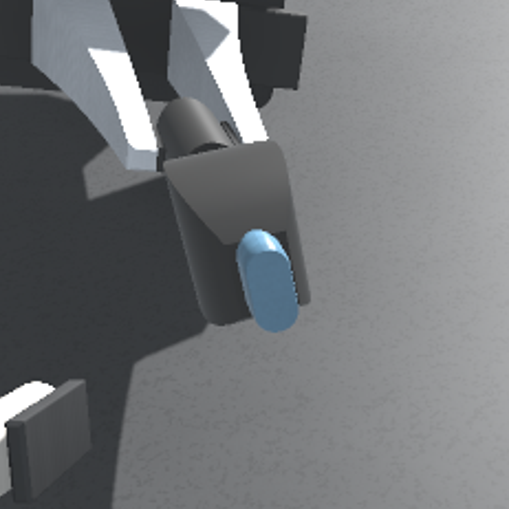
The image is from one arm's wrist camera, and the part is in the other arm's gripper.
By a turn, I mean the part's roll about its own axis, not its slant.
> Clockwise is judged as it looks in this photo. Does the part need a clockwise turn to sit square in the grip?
Yes
